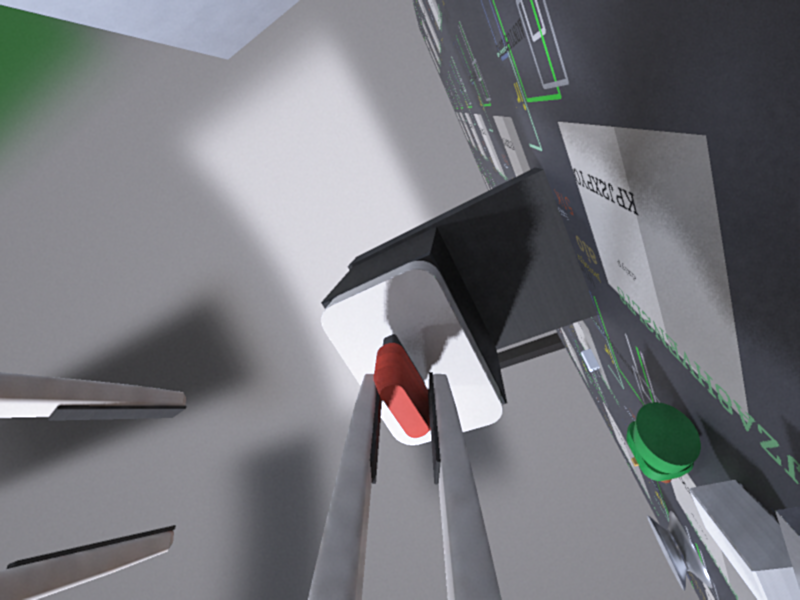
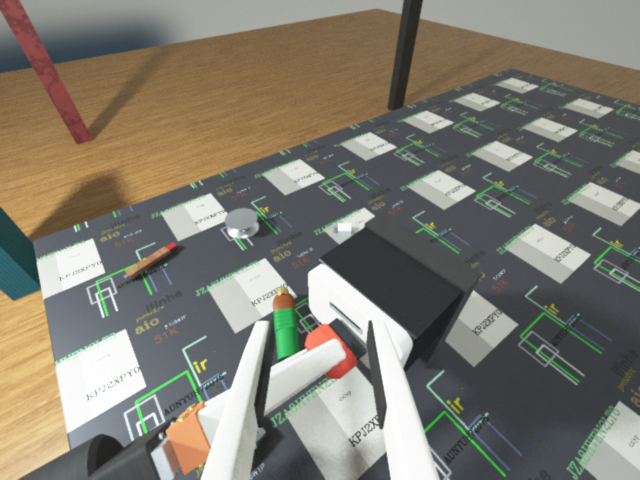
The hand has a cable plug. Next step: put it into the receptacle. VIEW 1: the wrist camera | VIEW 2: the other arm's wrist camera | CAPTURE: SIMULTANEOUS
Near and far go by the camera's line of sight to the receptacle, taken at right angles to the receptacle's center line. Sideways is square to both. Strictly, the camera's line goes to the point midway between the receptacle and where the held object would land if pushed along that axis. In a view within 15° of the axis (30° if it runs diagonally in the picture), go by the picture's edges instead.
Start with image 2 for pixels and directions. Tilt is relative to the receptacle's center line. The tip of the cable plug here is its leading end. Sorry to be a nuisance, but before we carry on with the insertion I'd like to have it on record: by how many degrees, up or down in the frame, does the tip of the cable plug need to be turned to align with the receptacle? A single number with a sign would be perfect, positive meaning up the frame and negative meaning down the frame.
+3°

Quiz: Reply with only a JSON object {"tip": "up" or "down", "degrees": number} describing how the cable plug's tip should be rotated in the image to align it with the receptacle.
{"tip": "up", "degrees": 3}
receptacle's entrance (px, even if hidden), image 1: (400, 379)
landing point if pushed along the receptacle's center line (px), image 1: (405, 358)
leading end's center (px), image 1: (405, 362)

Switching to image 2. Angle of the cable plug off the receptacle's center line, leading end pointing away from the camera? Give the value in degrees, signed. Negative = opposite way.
-7

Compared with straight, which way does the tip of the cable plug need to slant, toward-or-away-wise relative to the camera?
Away from the camera

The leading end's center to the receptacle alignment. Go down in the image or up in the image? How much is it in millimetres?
up, 12.4 mm
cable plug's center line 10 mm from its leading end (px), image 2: (341, 342)
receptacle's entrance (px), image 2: (345, 317)
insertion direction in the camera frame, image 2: [0.74, -0.48, 0.47]
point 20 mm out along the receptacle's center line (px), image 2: (326, 333)

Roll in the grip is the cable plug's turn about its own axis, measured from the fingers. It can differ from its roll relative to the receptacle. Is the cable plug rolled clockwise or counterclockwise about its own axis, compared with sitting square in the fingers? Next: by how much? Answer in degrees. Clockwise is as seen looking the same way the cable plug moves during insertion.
counterclockwise, 27°
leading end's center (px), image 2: (351, 334)
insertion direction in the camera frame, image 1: [0.15, -0.38, 0.91]
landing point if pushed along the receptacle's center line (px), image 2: (354, 332)

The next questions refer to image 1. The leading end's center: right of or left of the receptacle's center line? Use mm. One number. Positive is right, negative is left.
0.1

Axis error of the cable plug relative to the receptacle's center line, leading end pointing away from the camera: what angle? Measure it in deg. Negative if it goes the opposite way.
-1
